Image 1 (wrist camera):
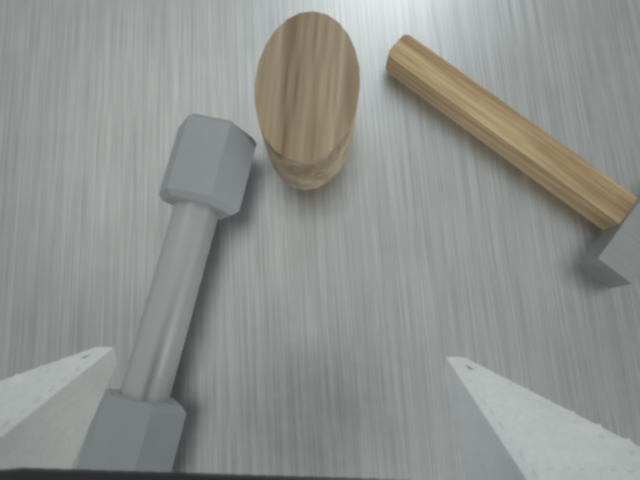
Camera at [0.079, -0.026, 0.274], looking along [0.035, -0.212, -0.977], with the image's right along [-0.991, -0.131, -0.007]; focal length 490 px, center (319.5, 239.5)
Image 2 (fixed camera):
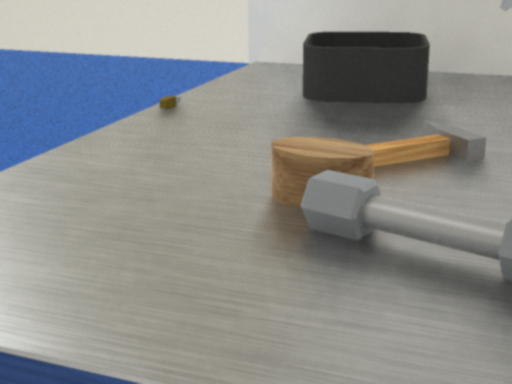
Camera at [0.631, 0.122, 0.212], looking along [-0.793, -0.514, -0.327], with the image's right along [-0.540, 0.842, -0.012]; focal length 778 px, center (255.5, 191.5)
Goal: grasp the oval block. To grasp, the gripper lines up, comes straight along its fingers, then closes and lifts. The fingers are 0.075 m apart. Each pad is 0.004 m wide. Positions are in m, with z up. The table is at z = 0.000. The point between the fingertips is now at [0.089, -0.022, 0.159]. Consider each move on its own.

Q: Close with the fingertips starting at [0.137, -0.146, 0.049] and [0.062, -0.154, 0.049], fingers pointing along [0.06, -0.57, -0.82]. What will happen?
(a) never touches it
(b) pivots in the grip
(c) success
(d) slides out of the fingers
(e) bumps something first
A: a

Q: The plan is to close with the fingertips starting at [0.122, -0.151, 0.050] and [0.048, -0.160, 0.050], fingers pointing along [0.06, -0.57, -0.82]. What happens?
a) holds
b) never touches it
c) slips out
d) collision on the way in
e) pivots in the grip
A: b

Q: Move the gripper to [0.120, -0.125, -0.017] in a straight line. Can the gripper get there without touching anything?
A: No

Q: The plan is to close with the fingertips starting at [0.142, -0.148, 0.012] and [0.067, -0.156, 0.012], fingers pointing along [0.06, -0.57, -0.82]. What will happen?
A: A finger hits the dumbbell on the way in.

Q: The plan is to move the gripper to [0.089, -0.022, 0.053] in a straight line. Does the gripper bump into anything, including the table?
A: No.

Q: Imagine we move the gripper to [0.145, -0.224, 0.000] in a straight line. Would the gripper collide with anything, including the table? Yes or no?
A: Yes

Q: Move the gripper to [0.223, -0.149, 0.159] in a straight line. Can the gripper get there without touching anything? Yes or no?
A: Yes
